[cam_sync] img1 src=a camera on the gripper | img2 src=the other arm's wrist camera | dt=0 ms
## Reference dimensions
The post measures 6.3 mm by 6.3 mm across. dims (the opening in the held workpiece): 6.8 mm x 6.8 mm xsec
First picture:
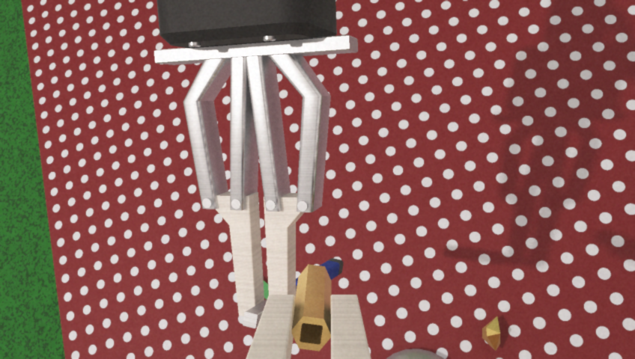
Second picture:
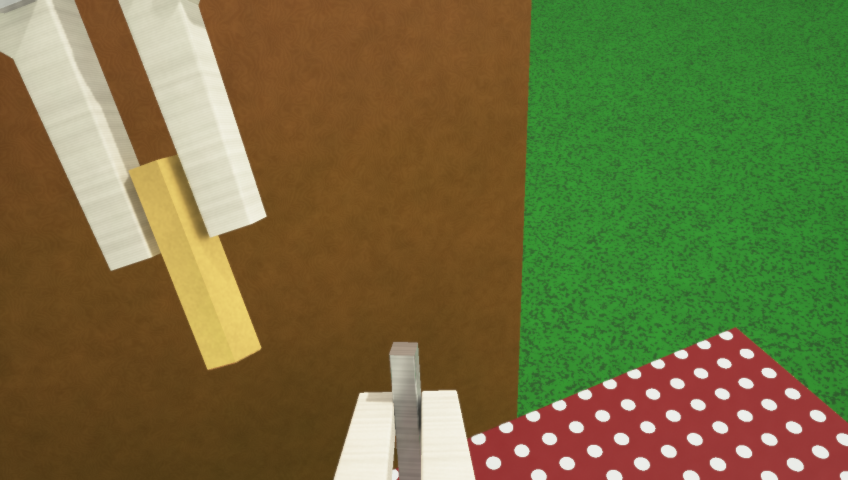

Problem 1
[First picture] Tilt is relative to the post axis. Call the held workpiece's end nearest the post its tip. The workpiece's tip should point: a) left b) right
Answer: b
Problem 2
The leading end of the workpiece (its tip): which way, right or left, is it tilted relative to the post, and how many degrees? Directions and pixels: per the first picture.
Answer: Left, 15°
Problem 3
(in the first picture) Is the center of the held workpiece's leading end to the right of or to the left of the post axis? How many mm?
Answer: Right, 34.5 mm
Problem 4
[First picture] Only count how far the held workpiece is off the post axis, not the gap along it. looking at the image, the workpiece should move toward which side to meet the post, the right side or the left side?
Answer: the left side
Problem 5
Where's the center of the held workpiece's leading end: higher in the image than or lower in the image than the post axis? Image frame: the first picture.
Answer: Higher
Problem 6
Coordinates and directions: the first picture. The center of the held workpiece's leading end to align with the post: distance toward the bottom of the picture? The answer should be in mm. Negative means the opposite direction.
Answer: 23.2
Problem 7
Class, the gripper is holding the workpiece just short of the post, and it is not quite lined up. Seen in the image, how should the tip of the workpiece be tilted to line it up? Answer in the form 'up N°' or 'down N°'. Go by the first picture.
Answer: down 13°
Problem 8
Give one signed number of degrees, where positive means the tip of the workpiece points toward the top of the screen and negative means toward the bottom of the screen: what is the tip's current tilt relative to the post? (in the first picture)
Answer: 13
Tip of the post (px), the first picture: (250, 320)
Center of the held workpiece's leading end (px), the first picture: (314, 278)
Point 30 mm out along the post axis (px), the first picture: (217, 340)
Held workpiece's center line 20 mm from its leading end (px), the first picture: (313, 301)
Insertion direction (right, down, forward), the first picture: [0.30, -0.01, 0.95]
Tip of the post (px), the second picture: (403, 348)
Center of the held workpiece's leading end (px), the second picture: (234, 356)
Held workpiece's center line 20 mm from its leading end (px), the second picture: (199, 268)
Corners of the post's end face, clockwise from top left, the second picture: (393, 341), (418, 342), (414, 355), (388, 355)
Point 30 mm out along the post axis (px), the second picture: (395, 236)
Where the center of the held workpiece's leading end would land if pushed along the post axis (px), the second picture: (244, 412)
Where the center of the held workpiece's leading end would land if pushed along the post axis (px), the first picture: (324, 272)
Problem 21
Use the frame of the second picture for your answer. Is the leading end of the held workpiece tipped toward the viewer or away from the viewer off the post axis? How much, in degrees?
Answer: Toward, 16°
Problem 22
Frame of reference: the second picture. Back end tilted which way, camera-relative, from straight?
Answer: Away from the camera.
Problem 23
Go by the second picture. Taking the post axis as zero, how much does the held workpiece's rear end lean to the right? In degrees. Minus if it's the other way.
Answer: -13
